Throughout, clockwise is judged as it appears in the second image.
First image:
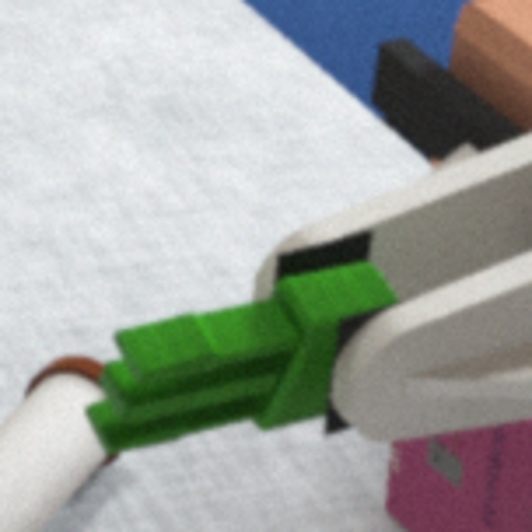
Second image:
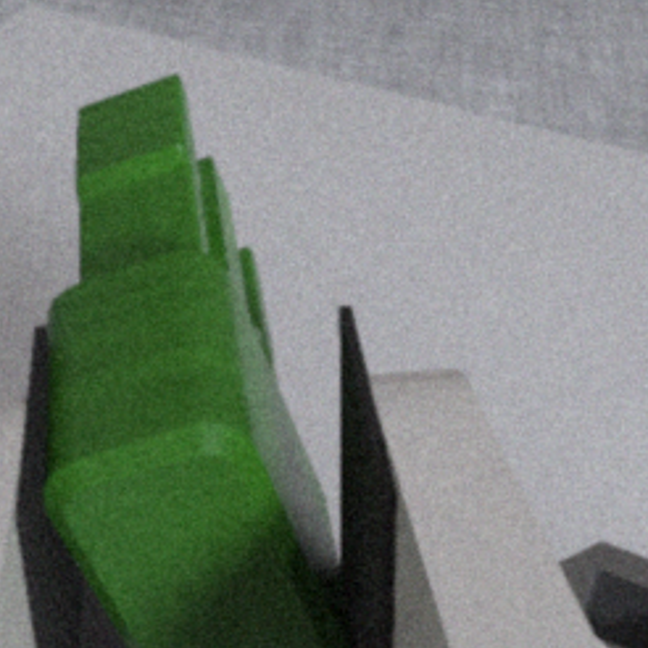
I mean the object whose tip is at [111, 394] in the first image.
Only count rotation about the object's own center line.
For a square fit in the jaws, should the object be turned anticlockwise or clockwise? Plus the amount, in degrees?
16.5° clockwise

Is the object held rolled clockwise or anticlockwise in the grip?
Anticlockwise

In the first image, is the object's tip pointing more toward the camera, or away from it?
Toward
